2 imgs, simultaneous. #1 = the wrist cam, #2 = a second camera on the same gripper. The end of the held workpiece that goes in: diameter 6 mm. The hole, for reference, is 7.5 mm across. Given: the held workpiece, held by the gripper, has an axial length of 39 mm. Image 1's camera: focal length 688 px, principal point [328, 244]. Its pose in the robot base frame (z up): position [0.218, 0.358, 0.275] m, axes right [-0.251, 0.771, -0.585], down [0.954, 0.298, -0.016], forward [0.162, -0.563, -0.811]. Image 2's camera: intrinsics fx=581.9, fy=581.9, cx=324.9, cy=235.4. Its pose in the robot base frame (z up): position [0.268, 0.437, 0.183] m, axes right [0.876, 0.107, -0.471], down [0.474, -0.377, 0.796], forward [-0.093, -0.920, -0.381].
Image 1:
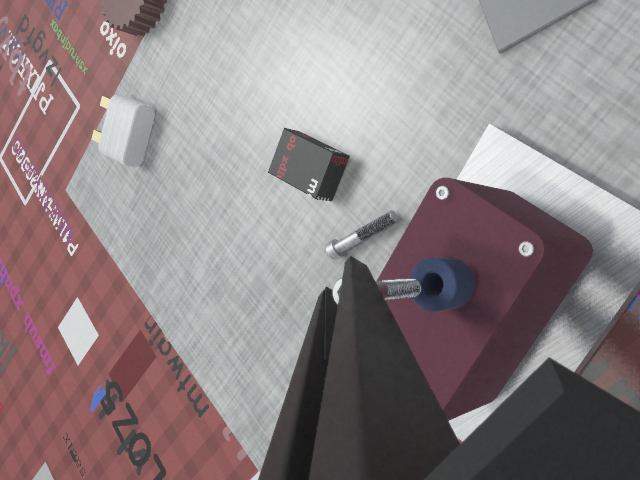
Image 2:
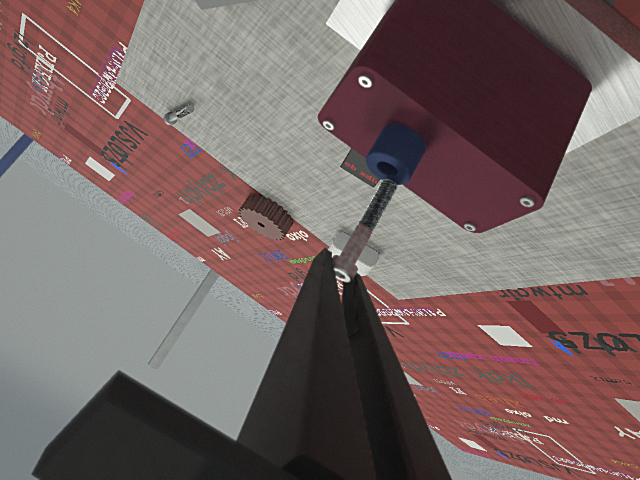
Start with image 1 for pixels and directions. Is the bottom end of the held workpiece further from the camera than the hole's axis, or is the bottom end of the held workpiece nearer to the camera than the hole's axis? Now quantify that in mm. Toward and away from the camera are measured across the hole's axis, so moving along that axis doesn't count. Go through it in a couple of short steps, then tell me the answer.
Image 1: leading end at [413, 288], hole at [432, 284]
Image 2: leading end at [390, 183], hole at [387, 169]
Let g be the gap along the axis, d the offset away from image 1's camera, and s the offset downward in image 1
s ≈ 0.7 mm
In image 1 it looks 6.0 mm out along the axis: 0.46 g + 0.89 d = 6.0
In image 2 it looks 3.8 mm out along the axis: 0.86 g + 0.46 d - 0.23 s = 3.8
Solving: g = 1.4 mm, d = 6.0 mm
Final answer: further, 6.0 mm

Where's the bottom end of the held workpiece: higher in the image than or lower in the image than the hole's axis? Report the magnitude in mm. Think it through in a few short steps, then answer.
Leading end at [413, 288], hole at [432, 284]
Gap along the axis ≈ 1.3 mm
Pushed straight in, it lands at [415, 287]
Its miss has a component of 2.2 px toward the bottom of the picture
Scale that way ≈ 3.15 px/mm
Offset = 2.2 / 3.15 = 0.7 mm
Final answer: lower, 0.7 mm

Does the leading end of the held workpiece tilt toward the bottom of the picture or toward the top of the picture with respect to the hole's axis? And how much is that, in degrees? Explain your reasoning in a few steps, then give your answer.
Leading end at [413, 288]
10 mm back along its center line: [397, 289]
If it were straight, that would be at [397, 289]
The difference has a component of 0.0 px toward the bottom of the picture
At about 3.26 px/mm, that's 0.0 / 3.26 = 0.0 mm
Its rear end leans asin(0.0 / 10) = 0° that way
Final answer: 0 degrees
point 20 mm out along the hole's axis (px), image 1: [400, 286]
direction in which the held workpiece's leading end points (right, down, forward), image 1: [0.59, 0.02, 0.81]
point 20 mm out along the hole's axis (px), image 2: [361, 215]
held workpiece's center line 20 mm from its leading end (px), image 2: [364, 229]
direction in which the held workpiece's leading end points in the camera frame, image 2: [0.47, -0.80, 0.38]
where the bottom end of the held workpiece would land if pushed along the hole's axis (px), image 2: [391, 180]
